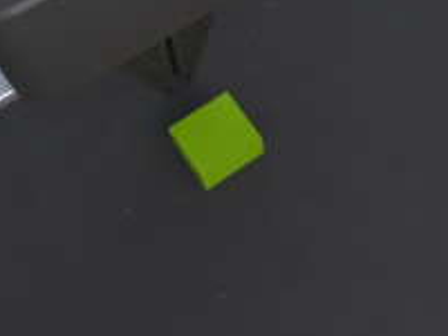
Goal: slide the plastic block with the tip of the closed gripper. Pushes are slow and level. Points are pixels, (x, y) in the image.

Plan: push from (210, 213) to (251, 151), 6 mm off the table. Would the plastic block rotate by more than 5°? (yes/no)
yes
